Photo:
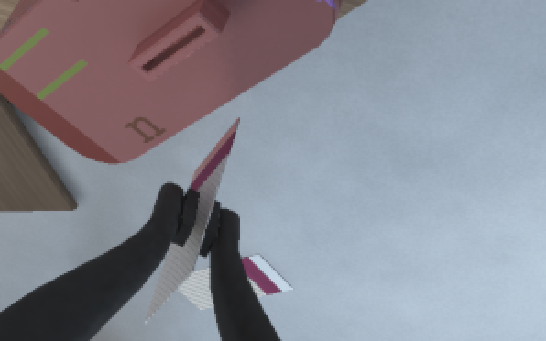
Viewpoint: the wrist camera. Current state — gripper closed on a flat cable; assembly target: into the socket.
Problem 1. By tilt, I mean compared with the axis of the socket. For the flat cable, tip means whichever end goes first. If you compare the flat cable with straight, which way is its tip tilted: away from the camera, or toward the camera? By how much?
Away from the camera, 8 degrees
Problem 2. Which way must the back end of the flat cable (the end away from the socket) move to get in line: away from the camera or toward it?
Away from the camera
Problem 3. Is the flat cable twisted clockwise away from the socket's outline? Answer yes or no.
No
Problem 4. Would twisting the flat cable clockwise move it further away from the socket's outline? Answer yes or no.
No
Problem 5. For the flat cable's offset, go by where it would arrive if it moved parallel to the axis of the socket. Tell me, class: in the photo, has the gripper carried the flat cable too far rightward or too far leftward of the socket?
It has carried it too far rightward.
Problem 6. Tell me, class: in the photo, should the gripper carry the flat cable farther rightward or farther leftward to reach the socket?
It should carry it farther leftward.
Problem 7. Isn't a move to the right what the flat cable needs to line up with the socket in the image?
No
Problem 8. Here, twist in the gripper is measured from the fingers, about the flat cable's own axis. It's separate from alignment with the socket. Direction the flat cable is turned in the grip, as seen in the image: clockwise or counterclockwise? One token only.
clockwise
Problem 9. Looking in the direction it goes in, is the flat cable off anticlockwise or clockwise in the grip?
clockwise
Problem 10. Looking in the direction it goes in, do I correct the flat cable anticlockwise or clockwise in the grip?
anticlockwise
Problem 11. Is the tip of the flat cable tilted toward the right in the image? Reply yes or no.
no
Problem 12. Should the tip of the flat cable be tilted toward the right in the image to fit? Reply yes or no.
yes
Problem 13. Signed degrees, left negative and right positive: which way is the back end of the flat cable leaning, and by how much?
+2°
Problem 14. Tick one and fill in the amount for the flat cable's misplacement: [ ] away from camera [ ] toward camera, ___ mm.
Away from camera, 5.3 mm
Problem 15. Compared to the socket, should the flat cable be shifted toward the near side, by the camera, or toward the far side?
Toward the near side, 5.3 mm.
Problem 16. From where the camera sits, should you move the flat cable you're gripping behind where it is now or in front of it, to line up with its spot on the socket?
In front
